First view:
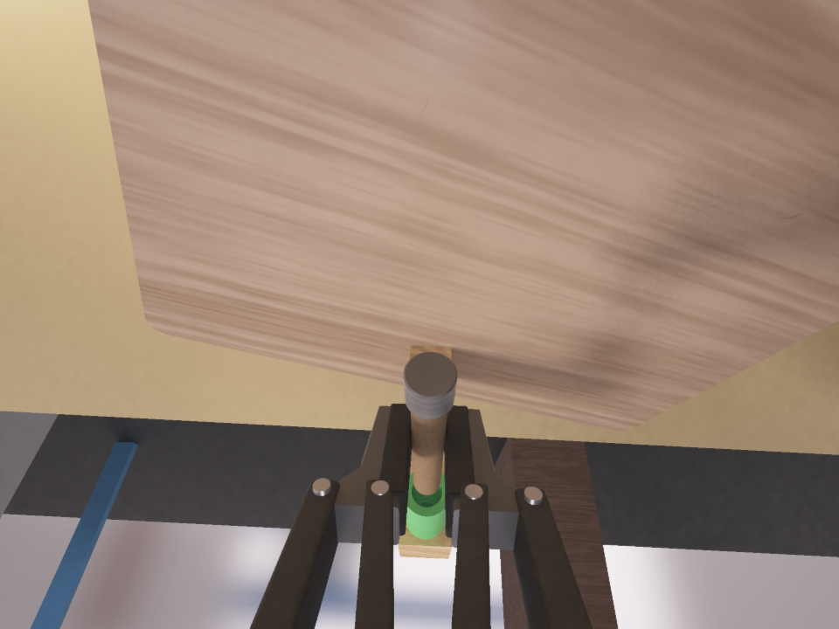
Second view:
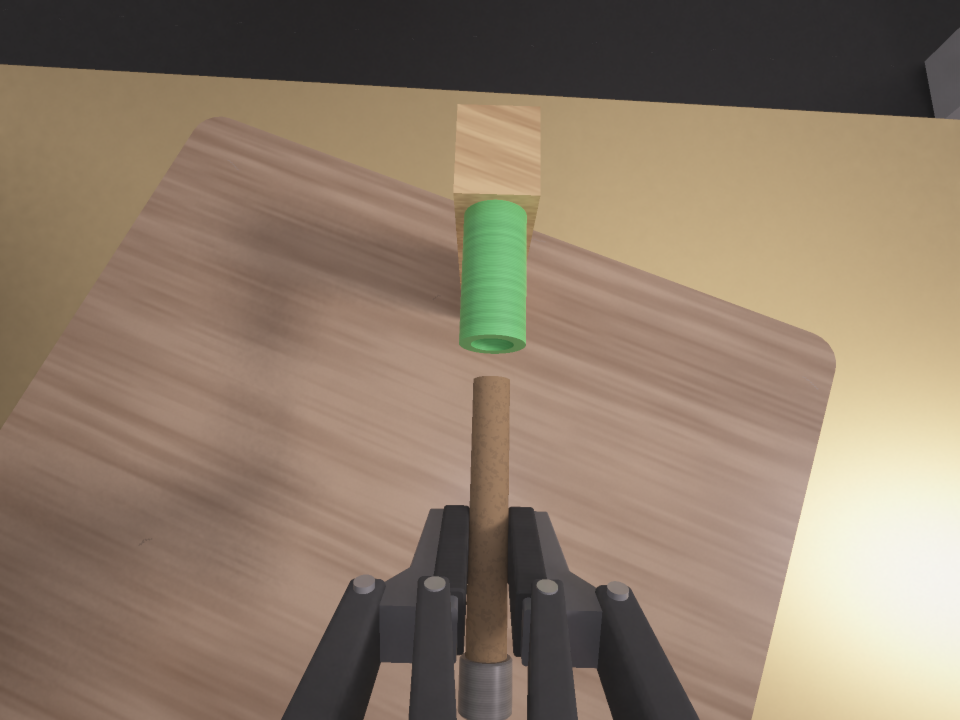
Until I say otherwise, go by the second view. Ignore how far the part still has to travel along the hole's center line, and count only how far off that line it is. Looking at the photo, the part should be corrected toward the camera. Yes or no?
Yes
